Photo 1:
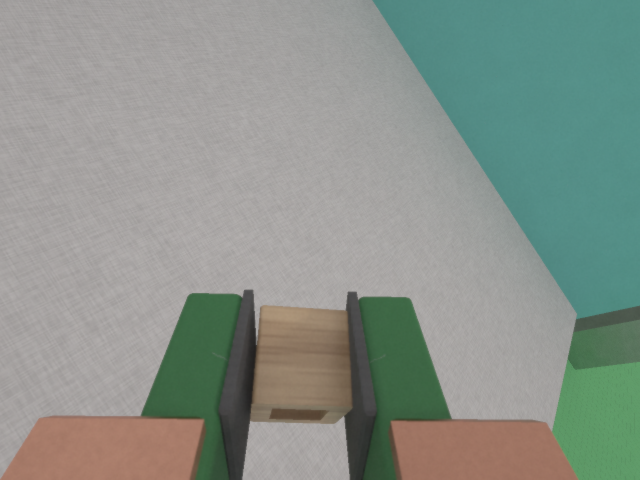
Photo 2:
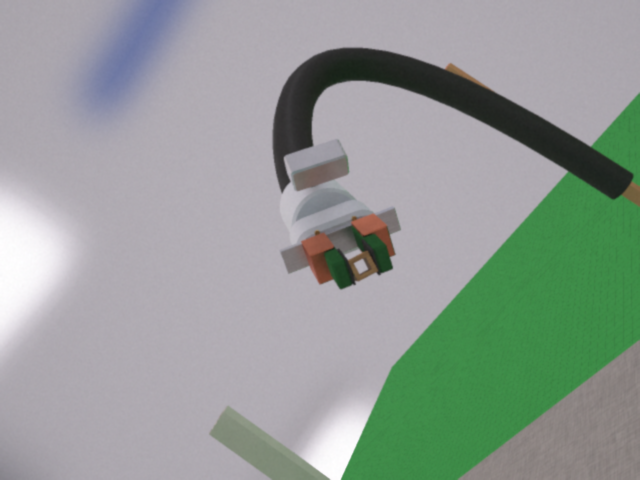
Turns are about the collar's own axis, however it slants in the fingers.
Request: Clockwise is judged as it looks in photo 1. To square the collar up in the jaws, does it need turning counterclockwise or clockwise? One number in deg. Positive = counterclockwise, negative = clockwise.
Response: 6
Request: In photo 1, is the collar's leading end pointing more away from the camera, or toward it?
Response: Away
